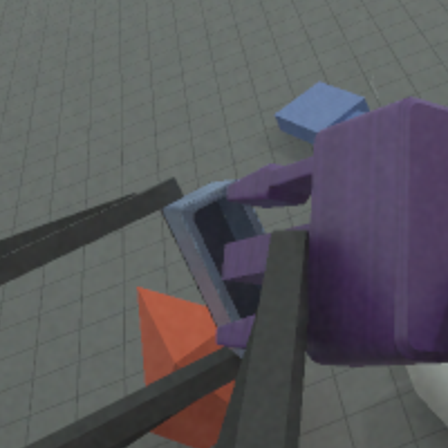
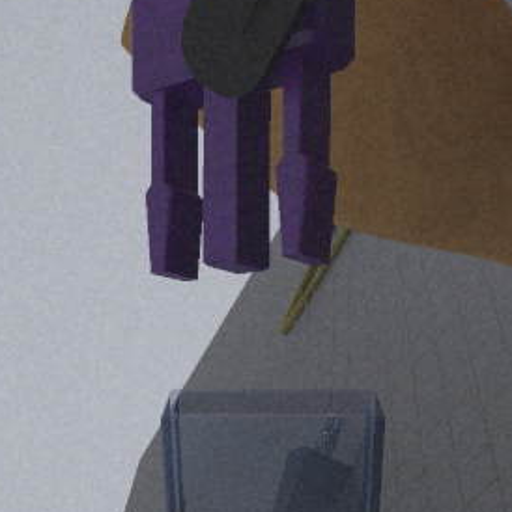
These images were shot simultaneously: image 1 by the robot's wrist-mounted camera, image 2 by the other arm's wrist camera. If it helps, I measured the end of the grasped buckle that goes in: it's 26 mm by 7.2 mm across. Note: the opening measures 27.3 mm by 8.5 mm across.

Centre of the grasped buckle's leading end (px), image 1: [243, 265]
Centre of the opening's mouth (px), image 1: [247, 274]
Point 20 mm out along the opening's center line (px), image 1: [274, 284]
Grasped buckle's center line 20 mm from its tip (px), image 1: [322, 248]
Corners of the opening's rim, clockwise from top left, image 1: [190, 212], [235, 190], [303, 334], [259, 358]
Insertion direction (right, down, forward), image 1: [-0.31, 0.09, 0.95]
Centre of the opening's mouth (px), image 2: [272, 402]
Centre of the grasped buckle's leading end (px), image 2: [236, 268]
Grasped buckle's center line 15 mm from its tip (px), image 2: [237, 150]
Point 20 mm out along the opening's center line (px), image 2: [272, 259]
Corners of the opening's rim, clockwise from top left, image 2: [179, 392], [366, 392], [373, 413], [172, 413]
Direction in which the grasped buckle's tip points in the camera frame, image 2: [-0.01, 1.00, 0.03]
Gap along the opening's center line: 19.4 mm
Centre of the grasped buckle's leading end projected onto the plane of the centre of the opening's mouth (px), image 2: [239, 410]
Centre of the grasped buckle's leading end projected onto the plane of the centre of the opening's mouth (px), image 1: [220, 257]
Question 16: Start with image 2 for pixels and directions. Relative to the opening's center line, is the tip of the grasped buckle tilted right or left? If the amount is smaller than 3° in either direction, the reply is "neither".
neither
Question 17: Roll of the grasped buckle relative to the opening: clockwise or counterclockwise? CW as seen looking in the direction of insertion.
Clockwise
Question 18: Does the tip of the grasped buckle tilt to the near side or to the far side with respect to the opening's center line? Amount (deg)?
22° to the near side
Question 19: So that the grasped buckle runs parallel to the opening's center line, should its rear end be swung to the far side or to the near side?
Near side
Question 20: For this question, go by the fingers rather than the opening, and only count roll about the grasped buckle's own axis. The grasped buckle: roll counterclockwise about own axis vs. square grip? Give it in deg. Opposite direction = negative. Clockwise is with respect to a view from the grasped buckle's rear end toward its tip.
-3
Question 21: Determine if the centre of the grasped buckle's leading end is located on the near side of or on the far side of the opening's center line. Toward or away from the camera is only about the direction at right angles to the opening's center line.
Near side
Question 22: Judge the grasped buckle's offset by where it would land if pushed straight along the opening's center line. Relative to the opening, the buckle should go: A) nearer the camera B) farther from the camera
B
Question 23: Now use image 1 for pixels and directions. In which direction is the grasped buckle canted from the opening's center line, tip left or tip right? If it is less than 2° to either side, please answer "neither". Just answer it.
Left
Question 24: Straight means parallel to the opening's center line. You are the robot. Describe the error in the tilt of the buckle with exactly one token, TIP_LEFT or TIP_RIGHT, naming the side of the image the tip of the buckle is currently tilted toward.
TIP_LEFT
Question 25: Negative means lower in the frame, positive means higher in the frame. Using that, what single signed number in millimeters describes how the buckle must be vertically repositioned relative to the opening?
-2.8 mm
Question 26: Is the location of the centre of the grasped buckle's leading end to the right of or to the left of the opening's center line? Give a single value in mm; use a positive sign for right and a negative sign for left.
-4.7
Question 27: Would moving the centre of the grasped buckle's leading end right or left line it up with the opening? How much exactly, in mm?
4.7 mm right
